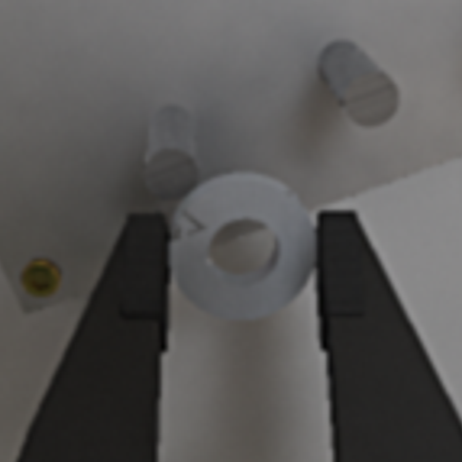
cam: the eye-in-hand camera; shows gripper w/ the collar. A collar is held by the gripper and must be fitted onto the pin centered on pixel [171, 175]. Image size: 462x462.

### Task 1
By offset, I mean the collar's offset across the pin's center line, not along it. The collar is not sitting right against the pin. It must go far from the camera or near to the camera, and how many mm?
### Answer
Near to the camera, by 9.6 mm.
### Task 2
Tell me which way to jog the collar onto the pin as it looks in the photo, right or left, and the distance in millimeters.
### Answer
Left, 8.4 millimeters
